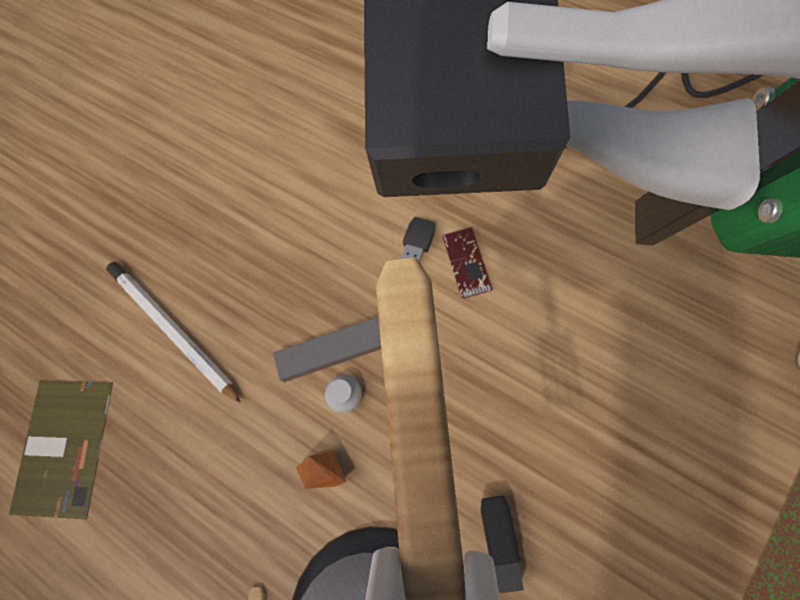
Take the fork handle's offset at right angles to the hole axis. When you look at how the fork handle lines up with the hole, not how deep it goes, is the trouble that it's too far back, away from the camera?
Yes
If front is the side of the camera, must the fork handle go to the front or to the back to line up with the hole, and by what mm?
To the front, 4.5 mm.
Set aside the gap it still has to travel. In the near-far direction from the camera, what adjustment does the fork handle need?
Move it nearer the camera.
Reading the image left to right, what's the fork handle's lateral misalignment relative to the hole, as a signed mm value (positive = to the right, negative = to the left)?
-8.1 mm
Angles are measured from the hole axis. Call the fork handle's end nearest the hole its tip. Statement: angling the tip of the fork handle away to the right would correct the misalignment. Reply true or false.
true
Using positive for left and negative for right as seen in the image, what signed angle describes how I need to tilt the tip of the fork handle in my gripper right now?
-4°
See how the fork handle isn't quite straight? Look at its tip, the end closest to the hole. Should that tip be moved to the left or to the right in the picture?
Right
